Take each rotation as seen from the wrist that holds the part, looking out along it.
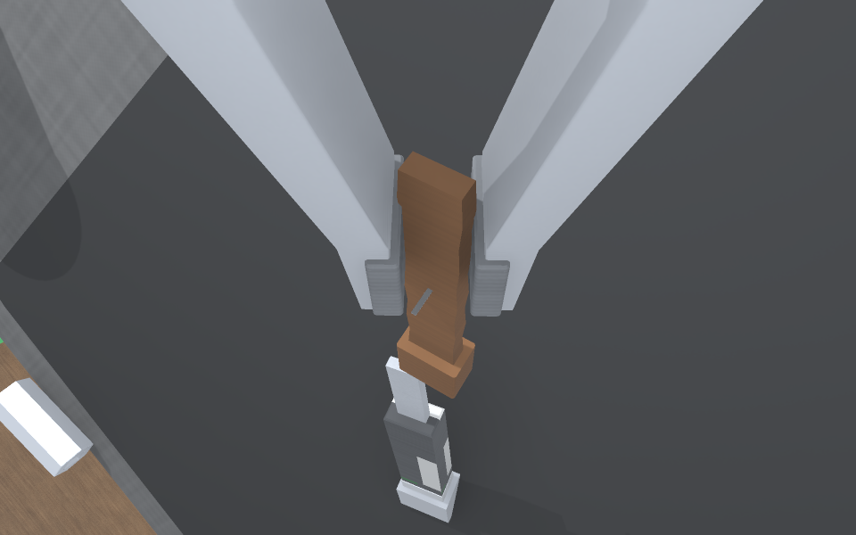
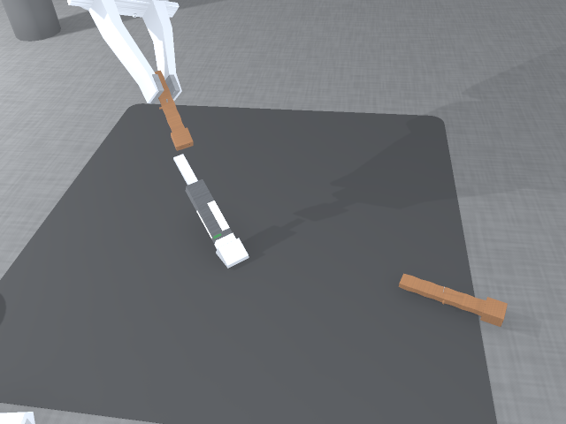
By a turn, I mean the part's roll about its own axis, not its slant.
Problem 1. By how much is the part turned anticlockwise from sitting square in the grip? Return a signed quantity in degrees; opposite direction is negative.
-30.3
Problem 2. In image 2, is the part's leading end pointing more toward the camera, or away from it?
toward
